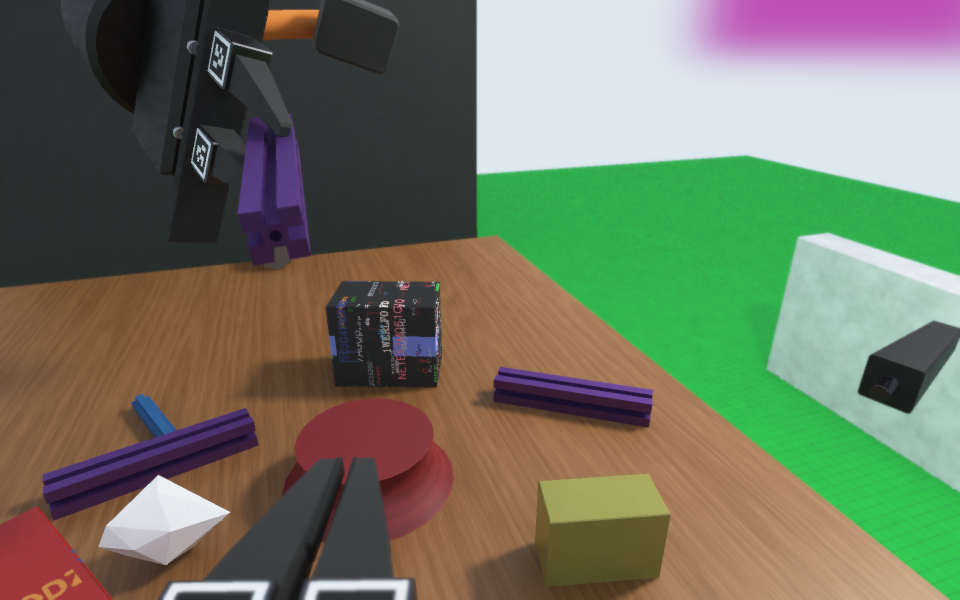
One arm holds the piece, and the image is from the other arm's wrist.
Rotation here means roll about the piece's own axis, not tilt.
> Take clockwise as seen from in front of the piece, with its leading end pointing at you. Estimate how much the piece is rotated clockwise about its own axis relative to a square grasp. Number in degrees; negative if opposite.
-25

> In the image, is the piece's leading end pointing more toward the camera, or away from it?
toward

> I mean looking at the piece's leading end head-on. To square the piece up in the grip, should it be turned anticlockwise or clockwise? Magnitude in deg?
clockwise, 25°
